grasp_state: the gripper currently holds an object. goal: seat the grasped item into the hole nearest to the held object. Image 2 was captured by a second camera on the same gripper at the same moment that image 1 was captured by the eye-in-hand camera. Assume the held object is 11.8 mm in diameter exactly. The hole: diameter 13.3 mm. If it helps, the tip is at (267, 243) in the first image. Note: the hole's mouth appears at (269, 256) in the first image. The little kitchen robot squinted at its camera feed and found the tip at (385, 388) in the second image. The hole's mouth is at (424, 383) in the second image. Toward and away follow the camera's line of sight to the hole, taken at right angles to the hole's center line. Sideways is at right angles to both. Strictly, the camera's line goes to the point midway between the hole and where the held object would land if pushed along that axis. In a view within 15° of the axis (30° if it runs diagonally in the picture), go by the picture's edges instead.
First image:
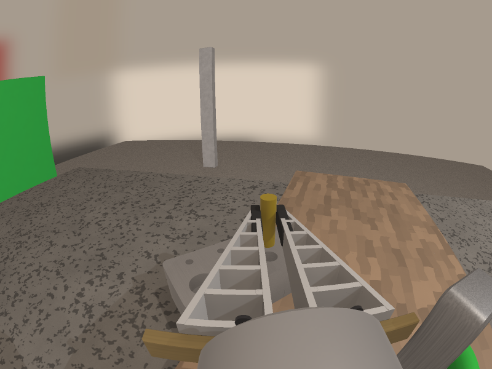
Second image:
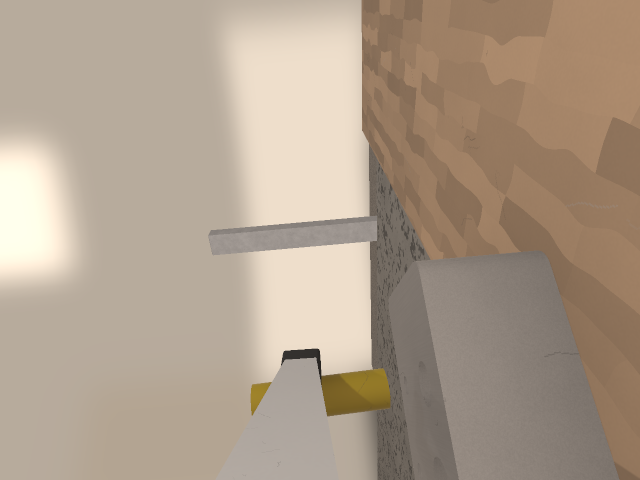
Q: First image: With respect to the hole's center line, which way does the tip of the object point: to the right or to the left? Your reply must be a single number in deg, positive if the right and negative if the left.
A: +1
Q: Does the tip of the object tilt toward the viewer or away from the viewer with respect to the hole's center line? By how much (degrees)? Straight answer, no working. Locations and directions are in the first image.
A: away, 2°
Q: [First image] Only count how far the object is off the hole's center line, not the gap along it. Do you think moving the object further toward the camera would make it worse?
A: No
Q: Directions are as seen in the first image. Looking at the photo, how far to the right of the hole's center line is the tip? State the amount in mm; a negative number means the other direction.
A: -2.3
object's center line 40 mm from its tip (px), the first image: (268, 198)
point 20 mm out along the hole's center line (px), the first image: (270, 236)
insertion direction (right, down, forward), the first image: [0.01, 0.94, 0.35]
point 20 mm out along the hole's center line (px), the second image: (358, 389)
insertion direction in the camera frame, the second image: [1.00, -0.09, 0.00]
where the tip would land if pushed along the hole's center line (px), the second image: (422, 384)
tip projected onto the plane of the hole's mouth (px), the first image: (266, 254)
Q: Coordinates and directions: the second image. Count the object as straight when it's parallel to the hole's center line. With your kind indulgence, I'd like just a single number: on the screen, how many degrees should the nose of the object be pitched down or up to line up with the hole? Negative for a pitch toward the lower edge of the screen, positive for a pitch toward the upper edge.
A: -2°
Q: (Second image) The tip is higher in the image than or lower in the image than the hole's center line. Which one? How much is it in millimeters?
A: lower, 0.2 mm
